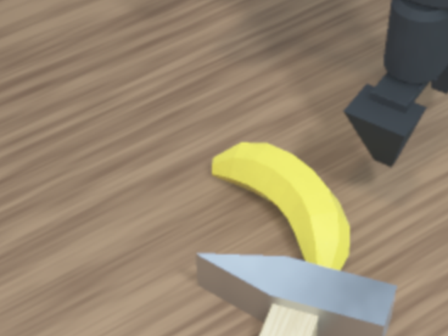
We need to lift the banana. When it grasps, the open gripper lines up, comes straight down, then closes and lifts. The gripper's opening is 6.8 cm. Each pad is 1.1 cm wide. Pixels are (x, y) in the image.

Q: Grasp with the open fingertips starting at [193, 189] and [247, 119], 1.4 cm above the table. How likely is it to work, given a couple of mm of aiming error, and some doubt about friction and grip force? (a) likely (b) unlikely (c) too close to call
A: b
